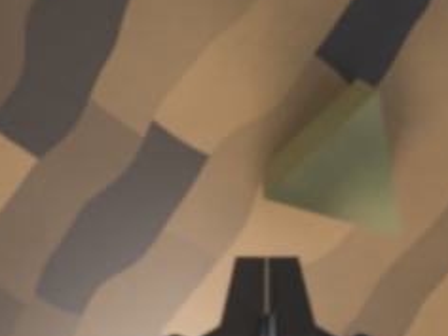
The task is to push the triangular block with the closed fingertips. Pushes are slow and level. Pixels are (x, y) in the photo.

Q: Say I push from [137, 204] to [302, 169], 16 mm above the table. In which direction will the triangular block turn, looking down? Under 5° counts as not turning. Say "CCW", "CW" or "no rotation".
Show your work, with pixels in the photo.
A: In the photo, it goes mostly right.
The center of mass is at [339, 162].
The push's line passes through the center of mass.
Pushing right, through the center of mass, slides it with almost no turn.
Answer: no rotation
